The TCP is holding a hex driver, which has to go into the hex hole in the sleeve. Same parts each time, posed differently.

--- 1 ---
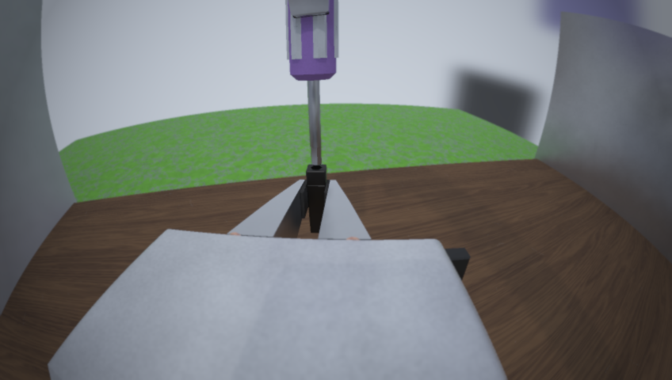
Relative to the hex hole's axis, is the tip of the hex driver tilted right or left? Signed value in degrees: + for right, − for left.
0
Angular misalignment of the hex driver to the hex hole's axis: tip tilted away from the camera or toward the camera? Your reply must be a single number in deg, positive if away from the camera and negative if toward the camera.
0
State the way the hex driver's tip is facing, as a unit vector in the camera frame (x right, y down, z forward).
[0.01, 0.86, 0.50]

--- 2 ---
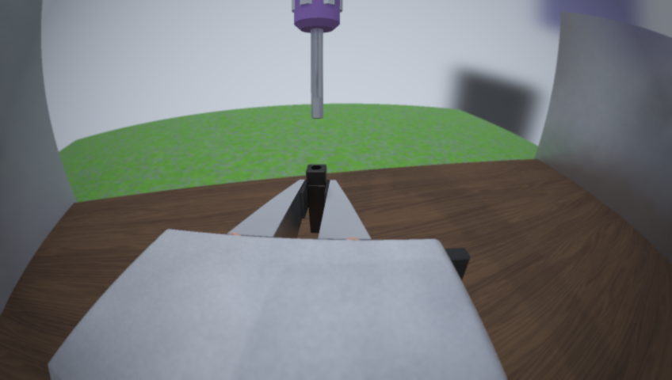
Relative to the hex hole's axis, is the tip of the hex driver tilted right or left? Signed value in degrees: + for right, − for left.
-1
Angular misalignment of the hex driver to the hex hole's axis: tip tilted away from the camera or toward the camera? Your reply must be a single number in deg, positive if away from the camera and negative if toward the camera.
-7
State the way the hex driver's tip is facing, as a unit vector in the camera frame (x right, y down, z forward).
[0.00, 0.92, 0.39]

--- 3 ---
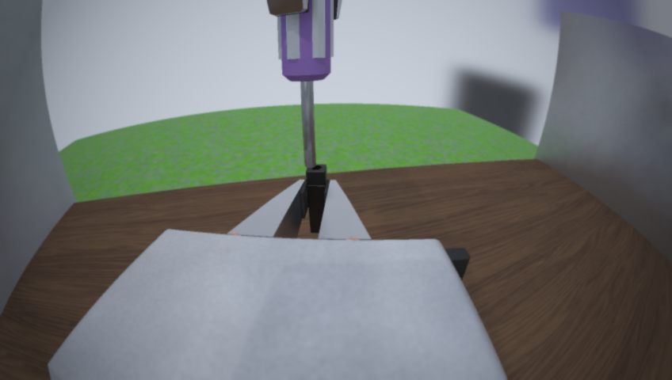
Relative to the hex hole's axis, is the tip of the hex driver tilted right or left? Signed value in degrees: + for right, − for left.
0
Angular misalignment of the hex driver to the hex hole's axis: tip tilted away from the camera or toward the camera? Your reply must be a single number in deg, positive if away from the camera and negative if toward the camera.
+2
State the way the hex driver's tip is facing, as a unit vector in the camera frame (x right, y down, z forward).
[0.00, 0.85, 0.53]

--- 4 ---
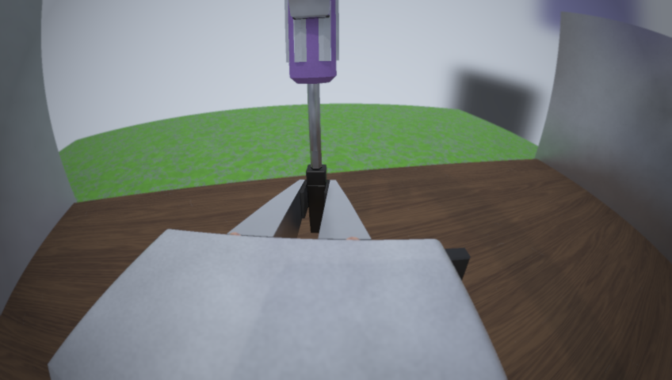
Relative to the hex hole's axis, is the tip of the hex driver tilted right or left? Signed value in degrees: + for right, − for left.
0
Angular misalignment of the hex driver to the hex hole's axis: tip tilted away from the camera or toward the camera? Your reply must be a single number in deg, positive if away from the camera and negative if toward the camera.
0
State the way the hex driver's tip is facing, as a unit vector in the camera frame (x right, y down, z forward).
[0.01, 0.86, 0.50]

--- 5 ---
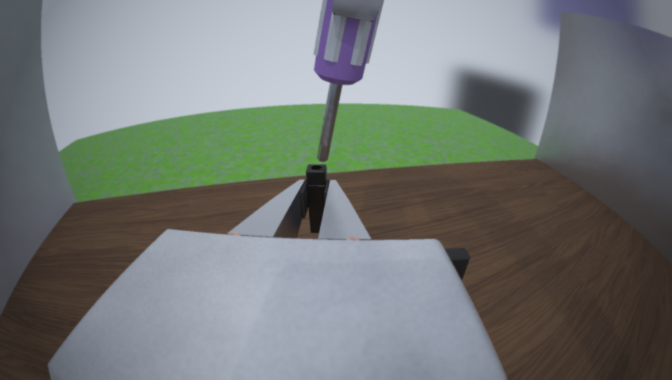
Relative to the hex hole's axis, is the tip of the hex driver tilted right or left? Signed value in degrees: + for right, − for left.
-10
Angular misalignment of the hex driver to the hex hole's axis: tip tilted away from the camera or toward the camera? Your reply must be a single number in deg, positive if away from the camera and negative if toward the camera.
+12
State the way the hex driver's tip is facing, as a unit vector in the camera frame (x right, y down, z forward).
[-0.18, 0.74, 0.65]

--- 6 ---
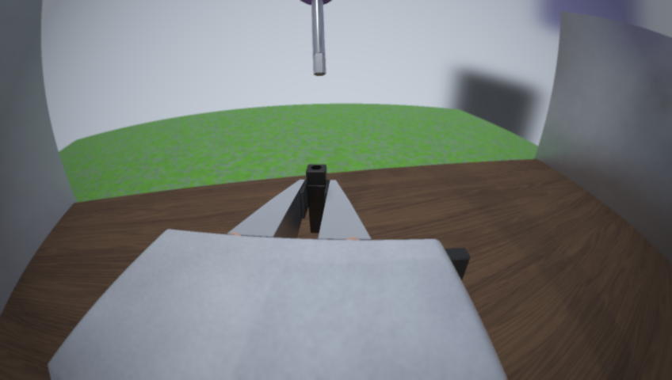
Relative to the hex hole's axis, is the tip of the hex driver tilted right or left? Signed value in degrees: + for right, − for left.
+1
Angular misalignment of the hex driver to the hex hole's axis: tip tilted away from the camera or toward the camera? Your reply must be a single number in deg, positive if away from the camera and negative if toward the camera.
-21
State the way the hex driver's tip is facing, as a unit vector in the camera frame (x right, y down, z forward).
[0.05, 0.98, 0.17]

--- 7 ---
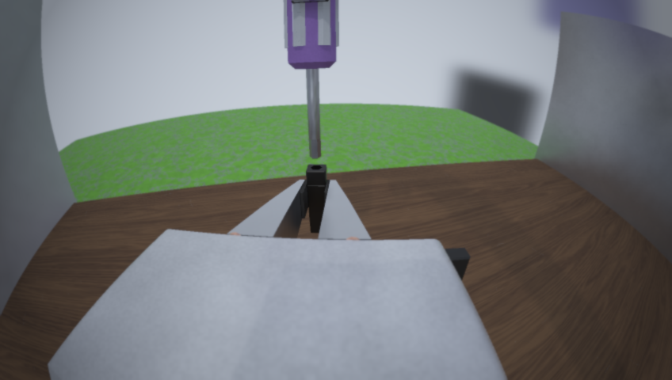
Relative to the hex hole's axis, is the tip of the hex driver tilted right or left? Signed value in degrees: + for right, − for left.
0
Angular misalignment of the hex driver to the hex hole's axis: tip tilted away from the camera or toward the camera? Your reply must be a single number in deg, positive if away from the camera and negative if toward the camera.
0
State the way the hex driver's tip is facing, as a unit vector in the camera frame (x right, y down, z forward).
[0.01, 0.86, 0.50]

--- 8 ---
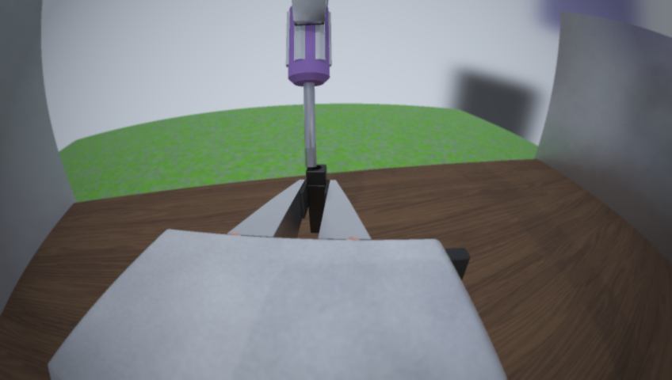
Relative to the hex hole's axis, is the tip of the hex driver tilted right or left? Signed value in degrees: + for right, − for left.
-1
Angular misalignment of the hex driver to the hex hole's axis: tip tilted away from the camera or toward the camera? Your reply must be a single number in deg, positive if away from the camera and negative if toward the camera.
-19
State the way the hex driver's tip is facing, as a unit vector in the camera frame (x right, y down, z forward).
[0.02, 0.98, 0.19]
